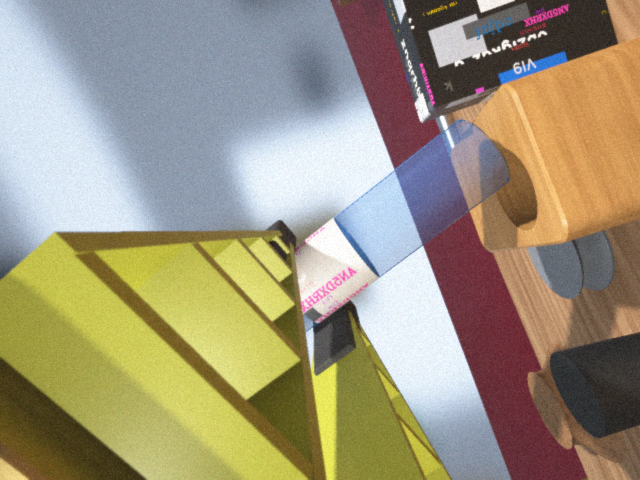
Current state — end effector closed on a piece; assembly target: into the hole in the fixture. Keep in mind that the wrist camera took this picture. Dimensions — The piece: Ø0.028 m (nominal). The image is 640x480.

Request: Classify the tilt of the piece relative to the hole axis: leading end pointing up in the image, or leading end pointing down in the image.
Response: up

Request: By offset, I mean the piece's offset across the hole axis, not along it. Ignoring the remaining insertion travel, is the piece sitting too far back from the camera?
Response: Yes.

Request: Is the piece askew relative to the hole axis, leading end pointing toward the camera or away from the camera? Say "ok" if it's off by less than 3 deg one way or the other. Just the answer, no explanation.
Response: toward

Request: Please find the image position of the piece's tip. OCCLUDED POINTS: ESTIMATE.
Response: (483, 150)

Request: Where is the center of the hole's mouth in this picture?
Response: (512, 190)

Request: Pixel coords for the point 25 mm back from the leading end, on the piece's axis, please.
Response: (425, 194)

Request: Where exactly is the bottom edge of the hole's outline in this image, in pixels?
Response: (525, 230)

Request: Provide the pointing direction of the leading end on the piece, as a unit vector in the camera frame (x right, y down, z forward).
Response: [0.78, -0.61, -0.15]

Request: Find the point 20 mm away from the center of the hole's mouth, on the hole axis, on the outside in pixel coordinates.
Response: (456, 208)

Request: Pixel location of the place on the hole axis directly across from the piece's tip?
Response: (500, 194)

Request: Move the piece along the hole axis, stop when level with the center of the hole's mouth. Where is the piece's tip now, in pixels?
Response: (496, 145)
